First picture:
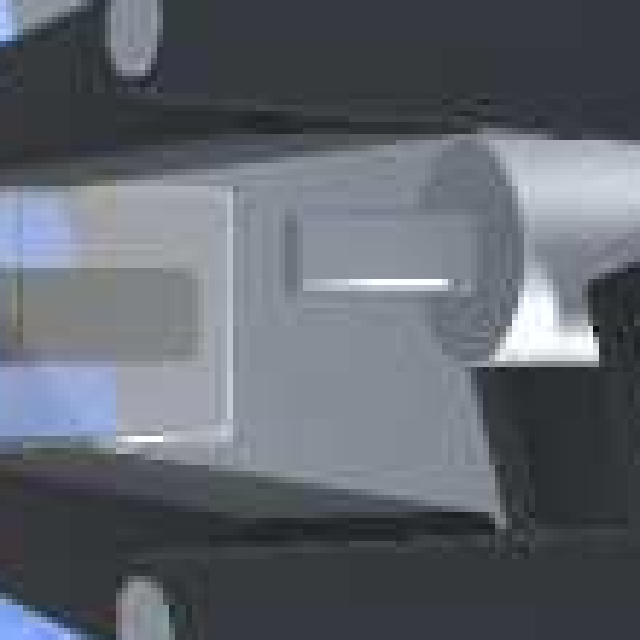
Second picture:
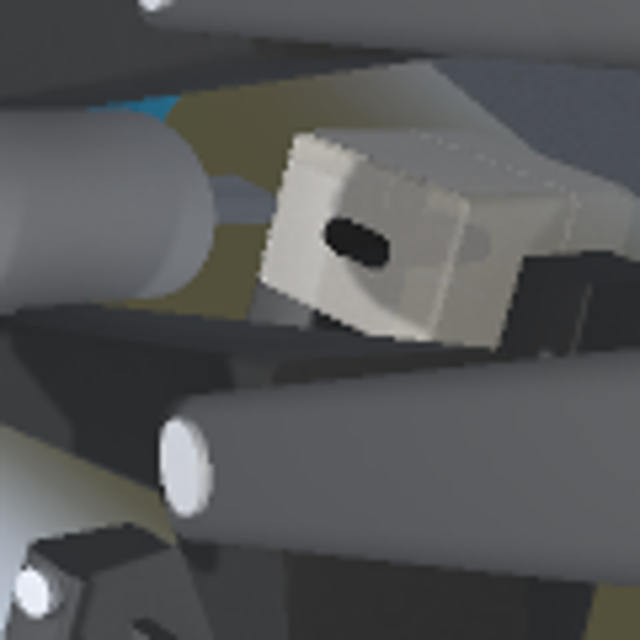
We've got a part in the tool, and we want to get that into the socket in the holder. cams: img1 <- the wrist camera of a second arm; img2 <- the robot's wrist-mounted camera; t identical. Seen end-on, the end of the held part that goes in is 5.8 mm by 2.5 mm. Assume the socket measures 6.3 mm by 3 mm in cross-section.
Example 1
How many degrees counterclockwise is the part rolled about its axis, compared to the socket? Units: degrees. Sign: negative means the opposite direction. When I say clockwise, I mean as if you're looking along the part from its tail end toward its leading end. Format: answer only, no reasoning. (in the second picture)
-0.9
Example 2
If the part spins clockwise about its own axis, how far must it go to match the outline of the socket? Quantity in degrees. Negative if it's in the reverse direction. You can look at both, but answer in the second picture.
-0.9
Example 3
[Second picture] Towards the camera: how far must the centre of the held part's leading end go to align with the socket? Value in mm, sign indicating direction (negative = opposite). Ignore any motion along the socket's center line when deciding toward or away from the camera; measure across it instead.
2.8
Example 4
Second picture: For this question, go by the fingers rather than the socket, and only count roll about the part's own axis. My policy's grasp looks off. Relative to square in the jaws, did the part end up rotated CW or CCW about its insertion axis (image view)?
CW
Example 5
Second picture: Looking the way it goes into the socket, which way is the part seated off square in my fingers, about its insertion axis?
Clockwise
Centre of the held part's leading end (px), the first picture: (291, 252)
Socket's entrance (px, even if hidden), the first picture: (187, 314)
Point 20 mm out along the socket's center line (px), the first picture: (456, 310)
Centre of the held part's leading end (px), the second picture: (249, 198)
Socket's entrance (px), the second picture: (356, 242)
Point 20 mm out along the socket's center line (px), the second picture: (186, 253)
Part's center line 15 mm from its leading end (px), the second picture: (116, 203)
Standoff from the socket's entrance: 9.0 mm
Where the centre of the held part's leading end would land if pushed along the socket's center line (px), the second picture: (322, 195)
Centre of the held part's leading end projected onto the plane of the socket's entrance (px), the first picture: (170, 253)
